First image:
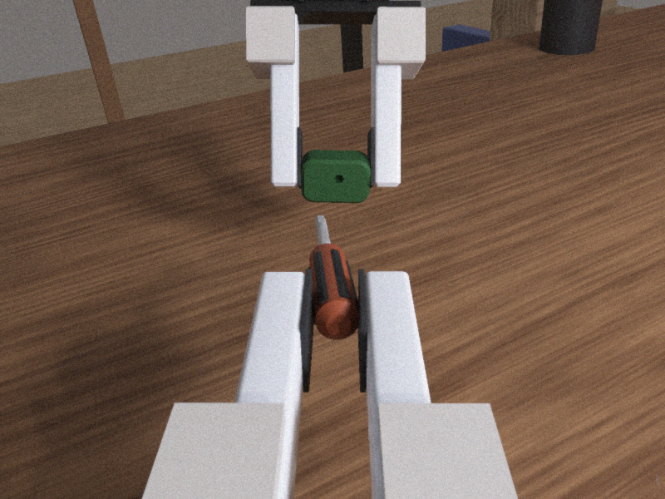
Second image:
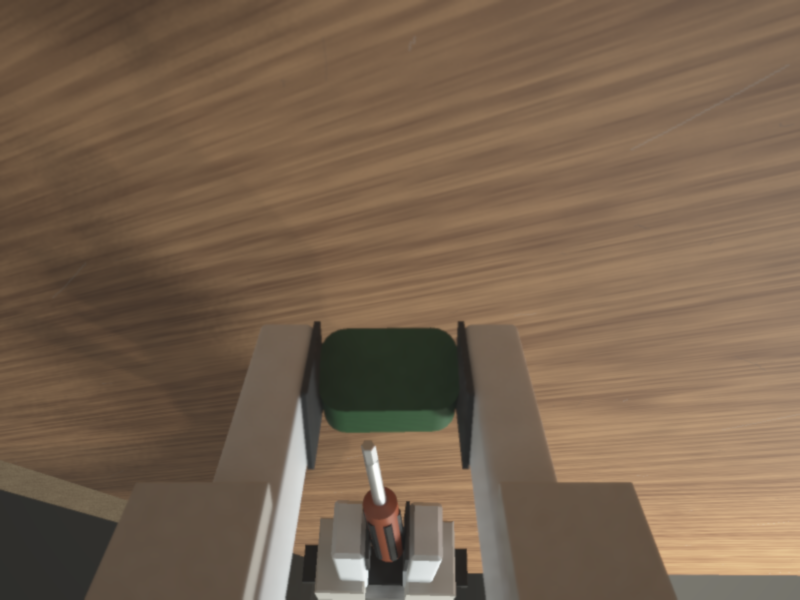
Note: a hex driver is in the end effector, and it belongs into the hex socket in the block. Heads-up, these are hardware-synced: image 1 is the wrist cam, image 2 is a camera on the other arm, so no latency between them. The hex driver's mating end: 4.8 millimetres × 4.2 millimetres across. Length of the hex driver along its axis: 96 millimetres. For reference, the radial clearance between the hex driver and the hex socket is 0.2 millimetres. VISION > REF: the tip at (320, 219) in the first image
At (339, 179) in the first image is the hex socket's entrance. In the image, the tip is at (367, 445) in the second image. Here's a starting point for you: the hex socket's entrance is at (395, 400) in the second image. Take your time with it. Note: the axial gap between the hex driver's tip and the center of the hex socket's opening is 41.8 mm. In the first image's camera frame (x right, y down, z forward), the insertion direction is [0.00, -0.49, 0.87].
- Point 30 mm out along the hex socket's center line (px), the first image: (339, 203)
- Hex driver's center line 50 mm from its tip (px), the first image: (327, 263)
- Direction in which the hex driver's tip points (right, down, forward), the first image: [-0.08, -0.37, 0.92]
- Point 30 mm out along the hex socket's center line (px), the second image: (395, 439)
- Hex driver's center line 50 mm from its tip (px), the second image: (380, 506)
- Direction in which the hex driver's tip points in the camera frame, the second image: [-0.06, -0.64, -0.77]
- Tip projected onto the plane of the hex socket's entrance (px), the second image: (363, 392)
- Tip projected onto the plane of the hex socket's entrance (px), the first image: (321, 183)
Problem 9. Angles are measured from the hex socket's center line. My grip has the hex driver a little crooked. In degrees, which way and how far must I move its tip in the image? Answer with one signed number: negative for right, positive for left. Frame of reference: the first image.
-4.2°
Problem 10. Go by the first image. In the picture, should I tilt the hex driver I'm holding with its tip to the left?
No
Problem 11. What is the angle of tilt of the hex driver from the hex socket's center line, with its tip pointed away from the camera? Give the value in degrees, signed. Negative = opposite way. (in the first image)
7.4
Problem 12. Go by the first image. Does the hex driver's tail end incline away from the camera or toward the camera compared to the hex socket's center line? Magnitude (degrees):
Toward, 7.4 degrees
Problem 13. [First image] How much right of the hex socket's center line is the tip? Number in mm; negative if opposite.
-9.0
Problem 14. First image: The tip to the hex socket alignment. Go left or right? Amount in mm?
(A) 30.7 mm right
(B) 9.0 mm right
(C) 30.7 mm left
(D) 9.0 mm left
B
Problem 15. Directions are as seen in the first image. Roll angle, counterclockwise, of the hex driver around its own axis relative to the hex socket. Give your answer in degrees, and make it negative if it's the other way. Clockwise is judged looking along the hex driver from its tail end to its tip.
2.2
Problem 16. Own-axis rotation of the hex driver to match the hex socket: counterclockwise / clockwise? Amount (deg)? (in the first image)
Clockwise, 2.2 degrees
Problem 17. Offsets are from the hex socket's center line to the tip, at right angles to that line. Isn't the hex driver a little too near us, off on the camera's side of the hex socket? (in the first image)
No
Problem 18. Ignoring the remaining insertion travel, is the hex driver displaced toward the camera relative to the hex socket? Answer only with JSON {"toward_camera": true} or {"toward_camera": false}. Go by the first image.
{"toward_camera": false}
